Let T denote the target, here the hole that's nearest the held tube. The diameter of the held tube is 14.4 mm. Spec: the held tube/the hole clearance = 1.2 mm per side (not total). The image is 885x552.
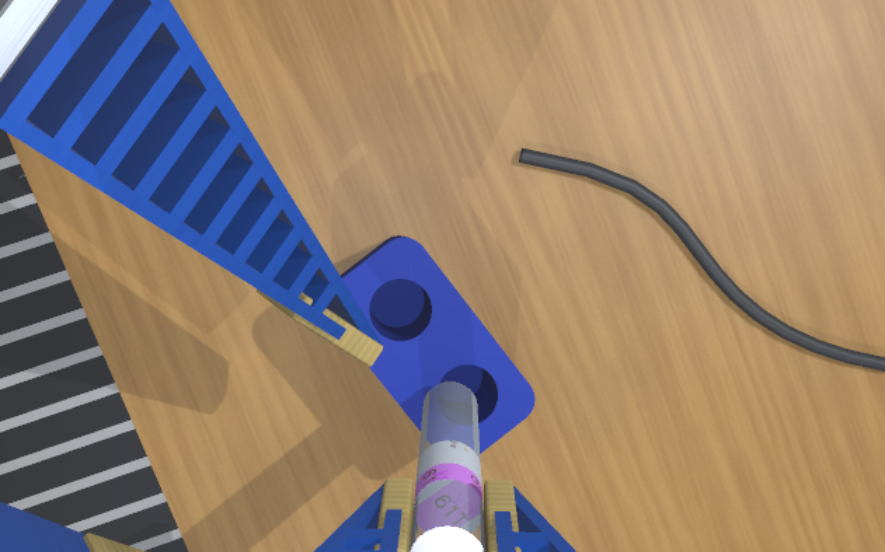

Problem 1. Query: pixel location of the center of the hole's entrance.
(467, 395)
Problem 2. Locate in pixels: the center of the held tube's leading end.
(450, 405)
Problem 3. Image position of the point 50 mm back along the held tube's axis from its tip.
(448, 502)
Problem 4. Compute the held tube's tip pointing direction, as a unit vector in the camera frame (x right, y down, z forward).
[0.02, -0.28, 0.96]
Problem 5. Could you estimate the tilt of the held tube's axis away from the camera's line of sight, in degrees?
24°
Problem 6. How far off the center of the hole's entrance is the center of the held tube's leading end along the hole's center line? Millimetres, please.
Can't tell exactly from nearly end-on: roughly 1 to 26 mm. A side view would help.
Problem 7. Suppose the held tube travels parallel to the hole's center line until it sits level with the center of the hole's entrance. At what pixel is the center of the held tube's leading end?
(448, 401)
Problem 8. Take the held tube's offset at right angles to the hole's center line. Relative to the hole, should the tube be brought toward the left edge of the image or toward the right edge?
It should be brought toward the right edge.
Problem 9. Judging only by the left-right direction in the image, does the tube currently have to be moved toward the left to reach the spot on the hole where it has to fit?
No
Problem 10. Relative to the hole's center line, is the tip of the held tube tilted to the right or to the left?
Right
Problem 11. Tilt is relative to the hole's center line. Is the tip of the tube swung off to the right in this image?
Yes.
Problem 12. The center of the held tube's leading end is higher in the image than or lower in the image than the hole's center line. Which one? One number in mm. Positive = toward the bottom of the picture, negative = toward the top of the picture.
1.7
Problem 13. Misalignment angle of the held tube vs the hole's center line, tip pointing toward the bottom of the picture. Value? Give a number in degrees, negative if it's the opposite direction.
-12
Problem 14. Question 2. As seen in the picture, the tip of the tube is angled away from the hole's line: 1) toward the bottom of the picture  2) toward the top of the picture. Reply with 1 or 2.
2
